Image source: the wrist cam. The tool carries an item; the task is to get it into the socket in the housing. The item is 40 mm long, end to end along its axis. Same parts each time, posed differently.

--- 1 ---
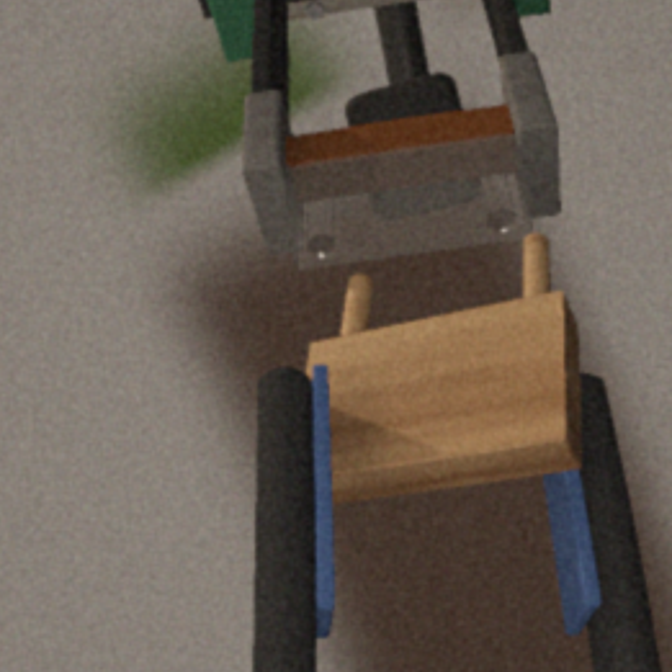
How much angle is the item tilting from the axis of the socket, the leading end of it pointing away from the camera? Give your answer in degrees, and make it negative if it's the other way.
-1
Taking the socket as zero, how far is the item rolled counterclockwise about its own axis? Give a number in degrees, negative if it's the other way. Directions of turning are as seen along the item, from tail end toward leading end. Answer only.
16
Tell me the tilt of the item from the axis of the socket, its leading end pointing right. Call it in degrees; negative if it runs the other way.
9
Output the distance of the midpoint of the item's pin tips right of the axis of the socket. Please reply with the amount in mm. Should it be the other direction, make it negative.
5
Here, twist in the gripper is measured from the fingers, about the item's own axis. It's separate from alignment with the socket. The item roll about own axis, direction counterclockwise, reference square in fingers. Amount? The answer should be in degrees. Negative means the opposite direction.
30
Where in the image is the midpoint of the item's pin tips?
[446, 259]
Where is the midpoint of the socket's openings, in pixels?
[411, 232]
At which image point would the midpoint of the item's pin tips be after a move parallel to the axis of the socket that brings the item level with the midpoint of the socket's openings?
[441, 227]
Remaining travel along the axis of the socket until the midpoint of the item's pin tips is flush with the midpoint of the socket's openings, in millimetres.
7 mm

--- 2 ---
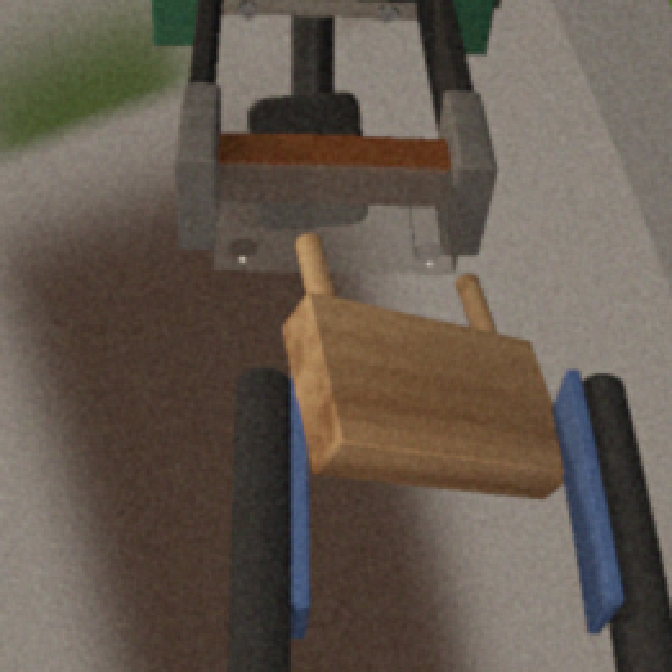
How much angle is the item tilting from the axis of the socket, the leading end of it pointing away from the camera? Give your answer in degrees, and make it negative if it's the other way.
-3
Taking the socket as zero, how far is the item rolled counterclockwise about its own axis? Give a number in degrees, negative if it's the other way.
-25
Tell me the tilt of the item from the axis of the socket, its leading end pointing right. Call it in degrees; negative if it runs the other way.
-9
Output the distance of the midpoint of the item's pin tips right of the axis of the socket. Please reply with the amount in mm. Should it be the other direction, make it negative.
9
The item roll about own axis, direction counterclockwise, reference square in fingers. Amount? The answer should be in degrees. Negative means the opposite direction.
-26
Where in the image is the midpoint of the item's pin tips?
[390, 260]
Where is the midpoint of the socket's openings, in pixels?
[336, 251]
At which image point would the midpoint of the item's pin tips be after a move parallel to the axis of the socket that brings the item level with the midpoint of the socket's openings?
[388, 241]
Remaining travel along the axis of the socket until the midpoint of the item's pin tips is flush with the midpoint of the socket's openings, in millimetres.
4 mm

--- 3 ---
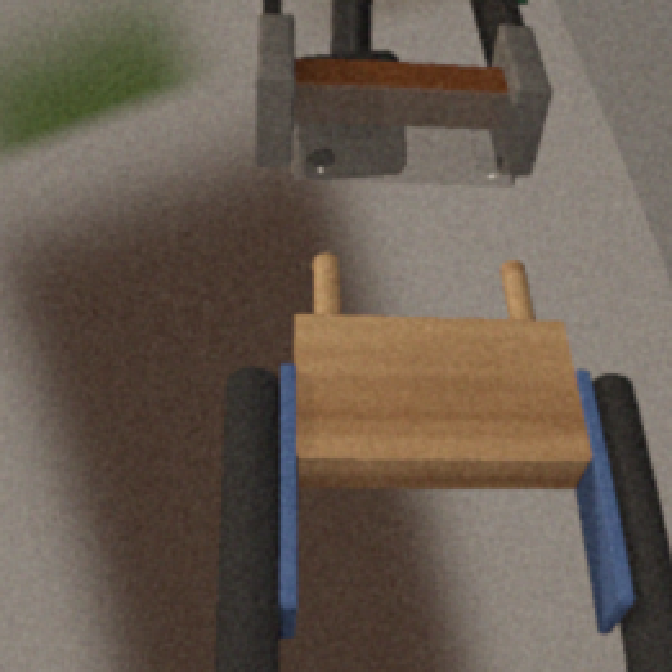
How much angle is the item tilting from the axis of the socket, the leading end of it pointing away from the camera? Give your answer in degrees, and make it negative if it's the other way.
0
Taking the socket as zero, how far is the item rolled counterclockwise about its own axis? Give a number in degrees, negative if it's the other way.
0
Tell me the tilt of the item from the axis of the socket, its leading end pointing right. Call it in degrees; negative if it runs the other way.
0
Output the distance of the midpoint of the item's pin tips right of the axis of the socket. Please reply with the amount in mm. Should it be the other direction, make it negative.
0
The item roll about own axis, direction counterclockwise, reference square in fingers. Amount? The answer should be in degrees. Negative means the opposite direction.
0
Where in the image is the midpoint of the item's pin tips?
[420, 262]
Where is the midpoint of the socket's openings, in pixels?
[407, 162]
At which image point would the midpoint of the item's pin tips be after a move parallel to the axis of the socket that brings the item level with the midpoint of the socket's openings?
[407, 162]
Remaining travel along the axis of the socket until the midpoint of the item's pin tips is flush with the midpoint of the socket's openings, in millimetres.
25 mm
